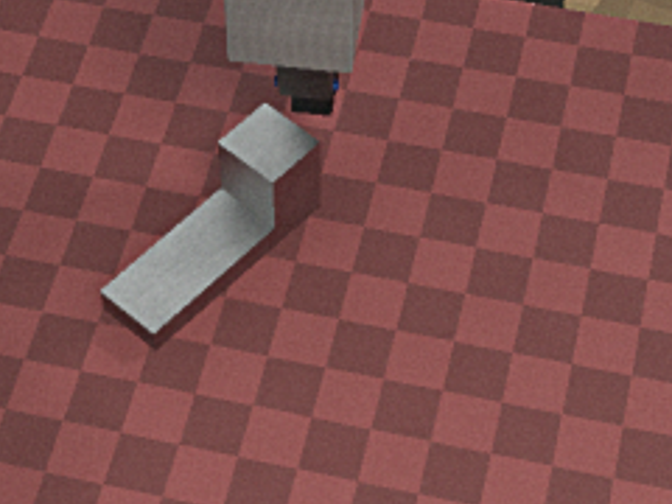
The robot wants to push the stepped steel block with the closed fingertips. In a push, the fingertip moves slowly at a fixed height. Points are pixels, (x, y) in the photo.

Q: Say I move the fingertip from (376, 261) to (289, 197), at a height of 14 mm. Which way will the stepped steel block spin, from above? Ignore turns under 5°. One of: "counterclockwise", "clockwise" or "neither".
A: counterclockwise

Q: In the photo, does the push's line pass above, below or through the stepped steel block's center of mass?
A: Above it

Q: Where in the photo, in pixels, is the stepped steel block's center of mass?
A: (235, 214)

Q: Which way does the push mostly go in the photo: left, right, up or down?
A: left
